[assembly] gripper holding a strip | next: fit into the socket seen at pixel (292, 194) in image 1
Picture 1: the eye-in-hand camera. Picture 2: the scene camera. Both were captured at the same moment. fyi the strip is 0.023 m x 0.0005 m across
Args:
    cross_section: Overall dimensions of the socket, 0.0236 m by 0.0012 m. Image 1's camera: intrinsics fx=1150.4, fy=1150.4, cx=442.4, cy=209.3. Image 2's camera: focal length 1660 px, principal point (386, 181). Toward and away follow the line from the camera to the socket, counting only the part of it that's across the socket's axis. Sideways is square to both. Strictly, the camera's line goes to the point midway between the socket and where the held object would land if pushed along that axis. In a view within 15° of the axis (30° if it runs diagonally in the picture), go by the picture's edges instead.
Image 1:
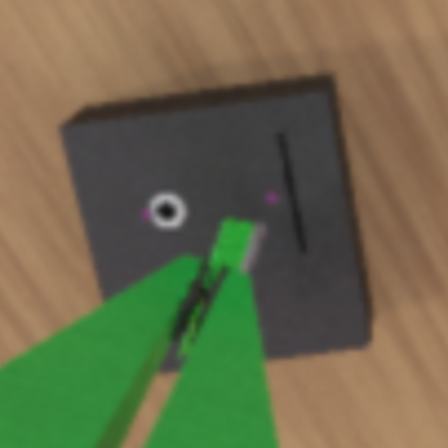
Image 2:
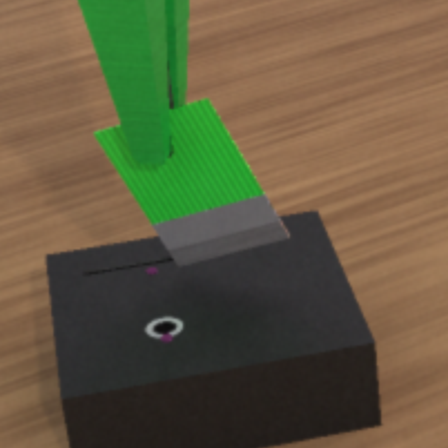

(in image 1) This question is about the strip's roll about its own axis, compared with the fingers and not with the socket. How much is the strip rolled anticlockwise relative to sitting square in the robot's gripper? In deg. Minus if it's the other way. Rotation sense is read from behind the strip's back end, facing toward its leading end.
-2
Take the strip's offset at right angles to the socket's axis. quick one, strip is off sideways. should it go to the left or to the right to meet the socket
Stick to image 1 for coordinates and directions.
to the right
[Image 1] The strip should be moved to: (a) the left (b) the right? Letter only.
b
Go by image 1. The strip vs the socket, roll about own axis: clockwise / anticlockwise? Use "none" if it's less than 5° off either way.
clockwise
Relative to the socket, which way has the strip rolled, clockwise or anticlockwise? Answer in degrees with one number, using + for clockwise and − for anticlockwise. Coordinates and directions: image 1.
+26
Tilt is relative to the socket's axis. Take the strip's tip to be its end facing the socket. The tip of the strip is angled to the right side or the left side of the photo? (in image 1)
It is angled to the right side.
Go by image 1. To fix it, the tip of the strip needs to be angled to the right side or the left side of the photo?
It needs to be angled to the left side.
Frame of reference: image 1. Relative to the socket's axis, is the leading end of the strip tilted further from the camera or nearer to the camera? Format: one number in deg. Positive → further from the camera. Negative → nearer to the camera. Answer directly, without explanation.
+19
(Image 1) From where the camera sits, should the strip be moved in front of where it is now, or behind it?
in front
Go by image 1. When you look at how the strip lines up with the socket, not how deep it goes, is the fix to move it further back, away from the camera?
No
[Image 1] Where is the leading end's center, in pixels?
(246, 283)
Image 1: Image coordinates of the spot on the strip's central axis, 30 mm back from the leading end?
(204, 287)
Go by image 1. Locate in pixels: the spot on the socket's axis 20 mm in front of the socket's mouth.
(278, 231)
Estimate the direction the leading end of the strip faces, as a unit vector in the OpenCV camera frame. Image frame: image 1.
[0.05, 0.04, 1.00]
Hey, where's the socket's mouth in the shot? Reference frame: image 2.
(149, 262)
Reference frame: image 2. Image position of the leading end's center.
(233, 251)
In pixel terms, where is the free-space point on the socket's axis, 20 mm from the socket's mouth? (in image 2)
(135, 164)
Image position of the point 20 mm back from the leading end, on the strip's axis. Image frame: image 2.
(180, 165)
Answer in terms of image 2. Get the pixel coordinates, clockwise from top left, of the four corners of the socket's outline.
(84, 271), (213, 250), (214, 253), (85, 274)
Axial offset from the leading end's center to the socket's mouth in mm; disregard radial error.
5.2 mm
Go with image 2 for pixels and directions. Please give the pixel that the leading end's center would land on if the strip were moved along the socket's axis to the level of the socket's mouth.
(236, 276)
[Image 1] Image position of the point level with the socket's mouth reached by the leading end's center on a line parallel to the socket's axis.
(250, 273)
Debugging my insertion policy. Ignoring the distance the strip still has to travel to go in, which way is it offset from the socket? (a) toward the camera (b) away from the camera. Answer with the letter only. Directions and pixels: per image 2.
a
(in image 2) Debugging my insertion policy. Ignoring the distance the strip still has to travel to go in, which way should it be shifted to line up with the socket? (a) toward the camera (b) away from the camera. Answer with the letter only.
b
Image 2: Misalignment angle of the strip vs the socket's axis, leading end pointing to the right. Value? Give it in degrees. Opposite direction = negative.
+22
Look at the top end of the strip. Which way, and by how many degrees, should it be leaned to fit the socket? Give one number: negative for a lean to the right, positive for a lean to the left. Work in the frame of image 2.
-22°
